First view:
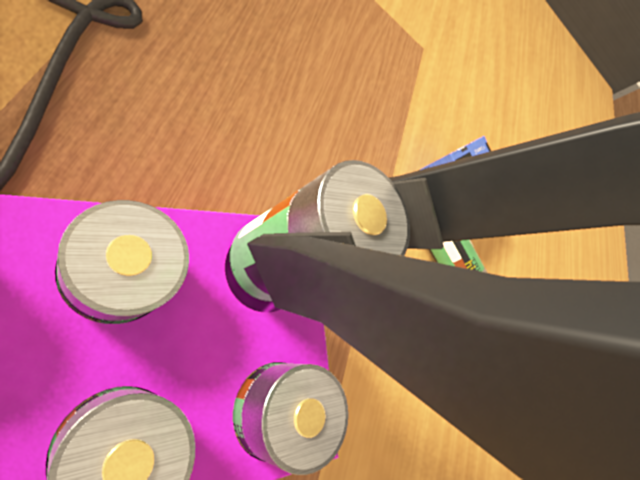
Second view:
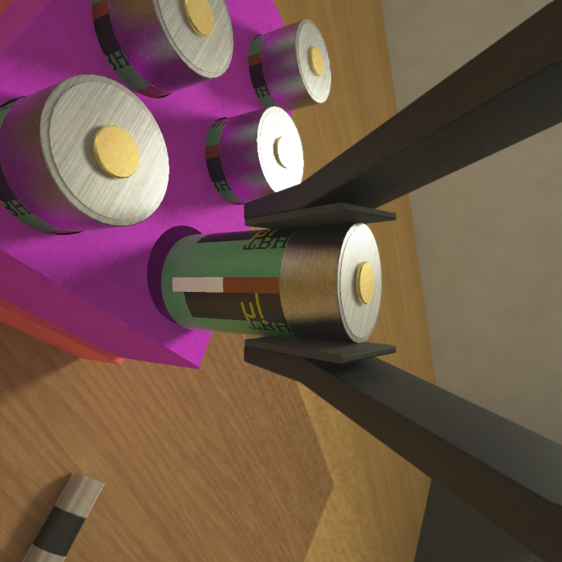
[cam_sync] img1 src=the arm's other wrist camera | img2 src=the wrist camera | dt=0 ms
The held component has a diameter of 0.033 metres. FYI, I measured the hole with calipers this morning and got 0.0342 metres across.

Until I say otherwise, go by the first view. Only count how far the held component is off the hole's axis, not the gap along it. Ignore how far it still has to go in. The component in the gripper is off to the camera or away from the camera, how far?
Away from the camera, 2.1 mm.

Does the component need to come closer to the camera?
Yes.
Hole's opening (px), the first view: [265, 269]
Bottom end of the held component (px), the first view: [269, 259]
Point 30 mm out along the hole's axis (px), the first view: [304, 253]
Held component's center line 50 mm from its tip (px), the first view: [344, 226]
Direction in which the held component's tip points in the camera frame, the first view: [-0.56, 0.24, 0.80]
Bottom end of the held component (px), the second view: [196, 282]
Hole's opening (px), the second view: [186, 274]
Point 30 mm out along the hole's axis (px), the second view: [257, 274]
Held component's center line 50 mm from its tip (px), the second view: [326, 282]
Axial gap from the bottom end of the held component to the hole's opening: 2.3 mm
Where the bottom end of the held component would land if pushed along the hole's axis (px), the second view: [191, 282]
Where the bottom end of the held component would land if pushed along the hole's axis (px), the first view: [266, 261]

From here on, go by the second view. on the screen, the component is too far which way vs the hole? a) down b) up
a

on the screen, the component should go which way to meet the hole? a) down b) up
b
